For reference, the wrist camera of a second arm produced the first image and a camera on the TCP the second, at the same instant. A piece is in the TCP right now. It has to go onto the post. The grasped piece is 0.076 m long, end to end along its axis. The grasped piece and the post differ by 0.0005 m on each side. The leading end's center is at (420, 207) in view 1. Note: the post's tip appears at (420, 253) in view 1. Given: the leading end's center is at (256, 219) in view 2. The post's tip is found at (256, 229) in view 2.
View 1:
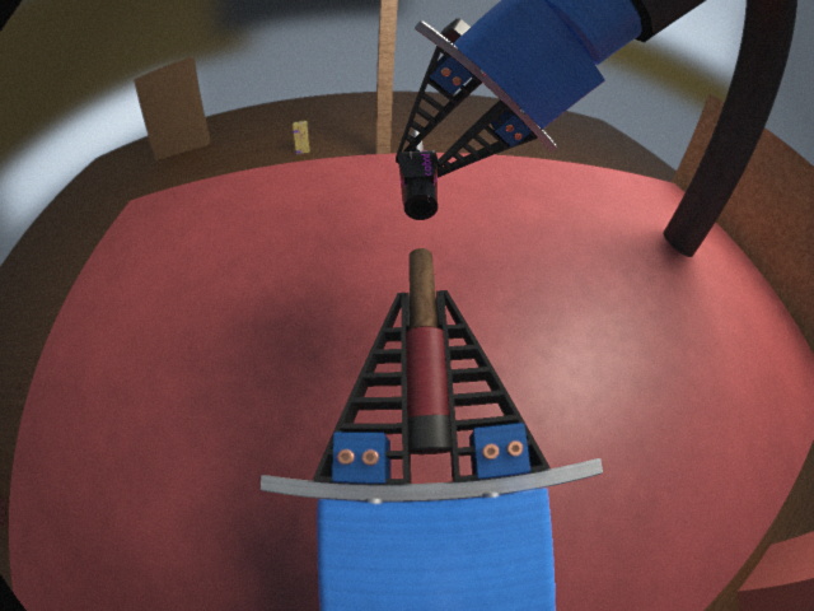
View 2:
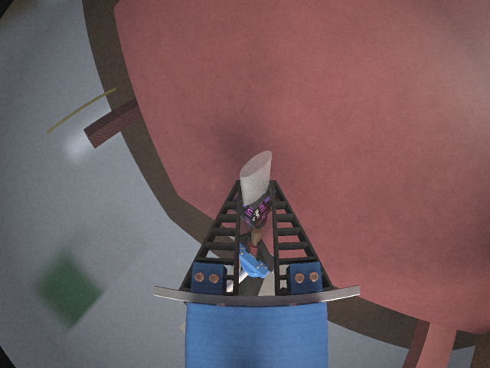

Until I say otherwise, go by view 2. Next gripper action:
Move the piece 2.4 mm farther from the camera. Then guide it straight on.
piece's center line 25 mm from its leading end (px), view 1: (419, 182)
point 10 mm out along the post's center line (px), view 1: (419, 239)
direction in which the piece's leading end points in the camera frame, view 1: [0.05, 0.83, -0.55]
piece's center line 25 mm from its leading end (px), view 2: (256, 206)
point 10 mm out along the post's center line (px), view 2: (256, 226)
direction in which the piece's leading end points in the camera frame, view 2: [0.02, 0.58, 0.81]
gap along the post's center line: 33.2 mm
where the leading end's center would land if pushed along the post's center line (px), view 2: (256, 231)
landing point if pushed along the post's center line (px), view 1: (423, 250)
